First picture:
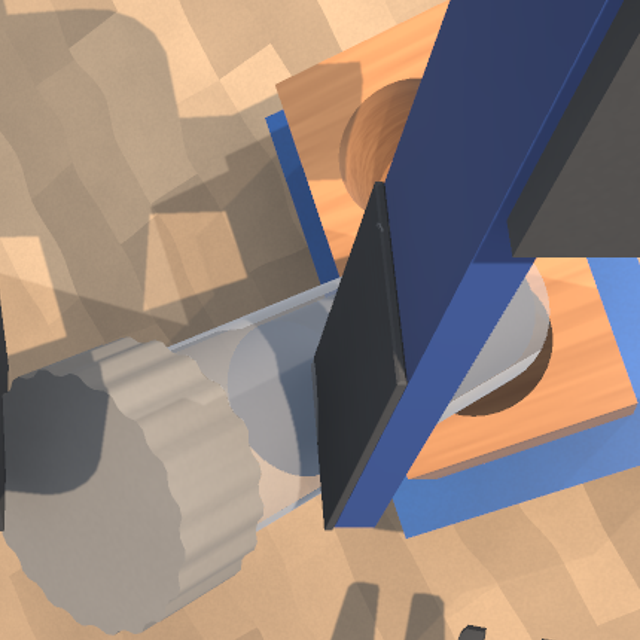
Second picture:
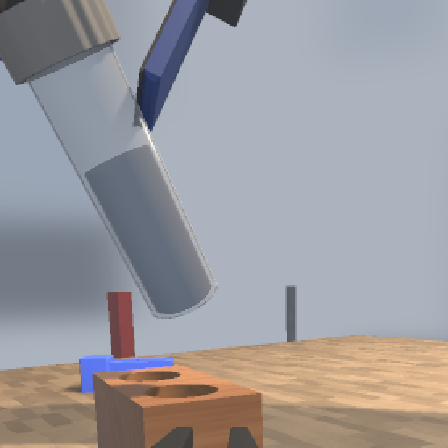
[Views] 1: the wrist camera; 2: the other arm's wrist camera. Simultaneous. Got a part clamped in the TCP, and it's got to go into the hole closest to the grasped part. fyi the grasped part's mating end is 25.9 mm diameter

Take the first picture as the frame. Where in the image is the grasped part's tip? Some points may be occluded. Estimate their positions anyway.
x=475, y=308

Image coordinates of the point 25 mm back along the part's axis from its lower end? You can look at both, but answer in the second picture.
x=154, y=237

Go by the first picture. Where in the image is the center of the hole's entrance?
x=476, y=344

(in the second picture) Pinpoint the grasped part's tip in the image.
x=185, y=301

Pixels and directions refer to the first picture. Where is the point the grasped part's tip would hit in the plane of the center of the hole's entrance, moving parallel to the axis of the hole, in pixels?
x=493, y=330

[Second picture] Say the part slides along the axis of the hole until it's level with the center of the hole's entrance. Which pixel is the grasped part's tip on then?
x=189, y=389

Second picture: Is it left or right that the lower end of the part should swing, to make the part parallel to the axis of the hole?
left

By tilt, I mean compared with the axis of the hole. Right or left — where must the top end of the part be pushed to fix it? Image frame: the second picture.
It must be pushed to the right.

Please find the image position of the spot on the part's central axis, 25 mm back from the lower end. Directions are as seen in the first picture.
x=393, y=349

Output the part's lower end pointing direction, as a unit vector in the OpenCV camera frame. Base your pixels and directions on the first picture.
[0.69, -0.37, 0.62]

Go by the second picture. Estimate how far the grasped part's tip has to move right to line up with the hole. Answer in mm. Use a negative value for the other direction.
-3

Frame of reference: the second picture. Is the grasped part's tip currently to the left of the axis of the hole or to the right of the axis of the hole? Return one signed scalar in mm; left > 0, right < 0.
-3

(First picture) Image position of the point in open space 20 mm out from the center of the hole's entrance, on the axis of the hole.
x=464, y=332

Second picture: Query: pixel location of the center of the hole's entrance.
x=181, y=390

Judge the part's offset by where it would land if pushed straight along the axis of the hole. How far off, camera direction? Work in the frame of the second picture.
2 mm too far from the camera.

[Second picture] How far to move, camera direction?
2 mm toward the camera.

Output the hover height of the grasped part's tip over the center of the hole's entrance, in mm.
32

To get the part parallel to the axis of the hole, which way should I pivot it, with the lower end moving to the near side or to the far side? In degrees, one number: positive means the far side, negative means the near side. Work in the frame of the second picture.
-22

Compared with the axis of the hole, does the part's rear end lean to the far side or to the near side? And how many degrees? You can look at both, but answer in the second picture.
22 degrees to the near side

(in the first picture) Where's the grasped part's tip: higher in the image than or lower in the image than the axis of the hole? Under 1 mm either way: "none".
higher
